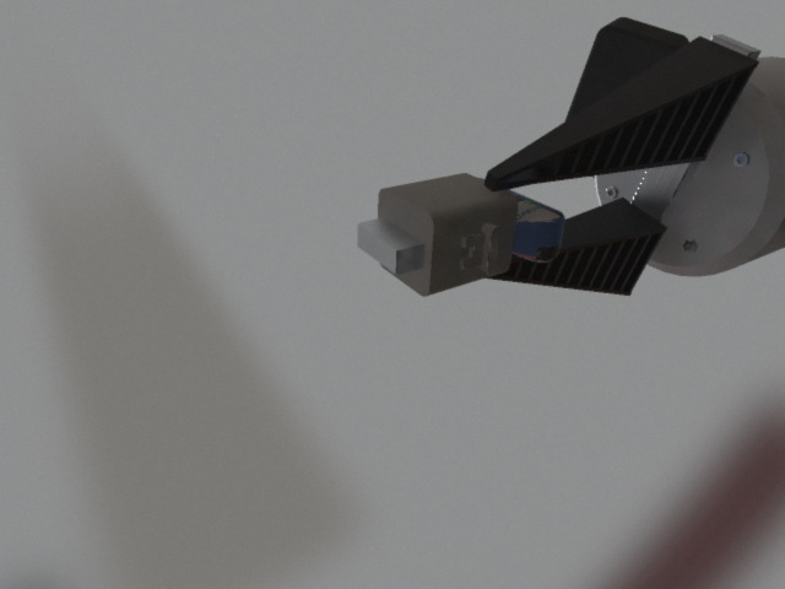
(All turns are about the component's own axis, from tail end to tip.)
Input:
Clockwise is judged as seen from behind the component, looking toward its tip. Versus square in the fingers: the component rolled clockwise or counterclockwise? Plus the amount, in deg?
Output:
clockwise, 13°
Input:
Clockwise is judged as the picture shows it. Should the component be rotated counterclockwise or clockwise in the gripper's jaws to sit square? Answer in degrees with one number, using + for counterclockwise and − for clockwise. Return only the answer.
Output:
-13
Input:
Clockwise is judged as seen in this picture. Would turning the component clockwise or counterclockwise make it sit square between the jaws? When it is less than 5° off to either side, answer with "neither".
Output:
clockwise
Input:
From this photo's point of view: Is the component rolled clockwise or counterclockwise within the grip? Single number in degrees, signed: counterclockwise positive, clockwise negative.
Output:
13
